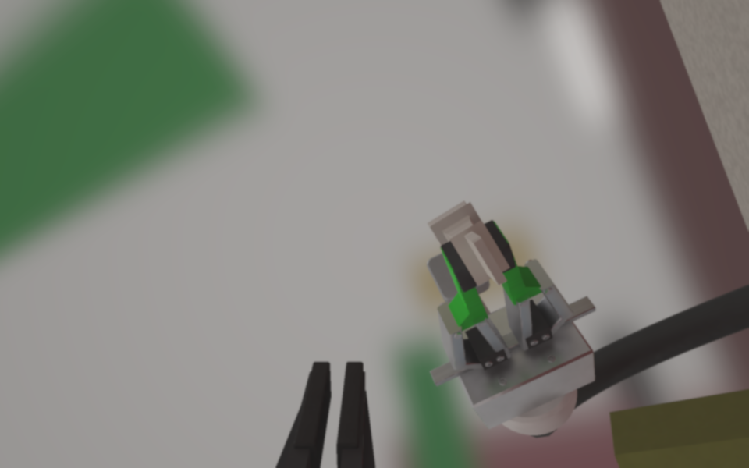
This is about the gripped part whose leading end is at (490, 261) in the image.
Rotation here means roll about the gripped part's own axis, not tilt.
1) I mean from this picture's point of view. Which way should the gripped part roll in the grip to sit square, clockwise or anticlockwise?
Clockwise

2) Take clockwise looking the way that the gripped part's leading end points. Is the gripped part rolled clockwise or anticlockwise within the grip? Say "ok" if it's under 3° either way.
Clockwise

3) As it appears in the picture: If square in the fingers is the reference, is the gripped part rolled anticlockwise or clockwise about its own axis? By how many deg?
Anticlockwise, 4°
